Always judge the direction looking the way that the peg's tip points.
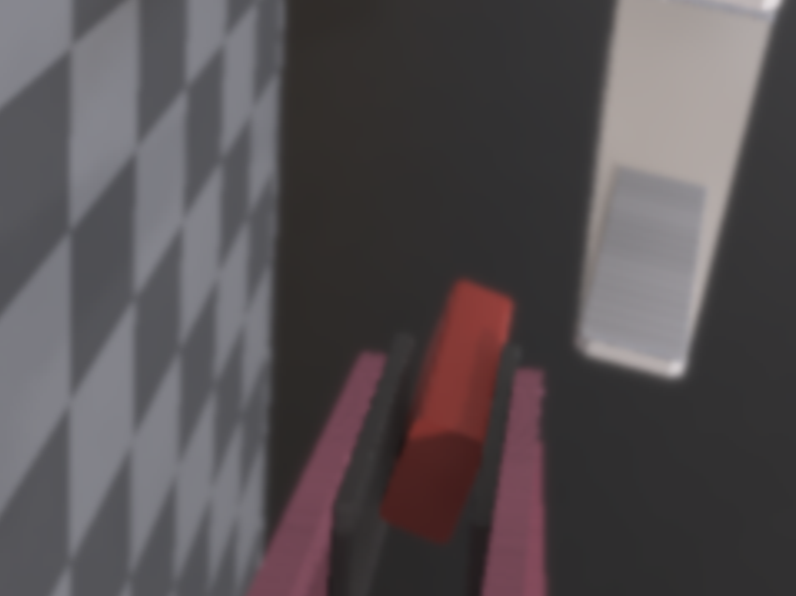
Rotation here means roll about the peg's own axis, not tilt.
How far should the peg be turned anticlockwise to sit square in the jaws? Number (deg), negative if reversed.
17
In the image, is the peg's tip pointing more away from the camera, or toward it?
away
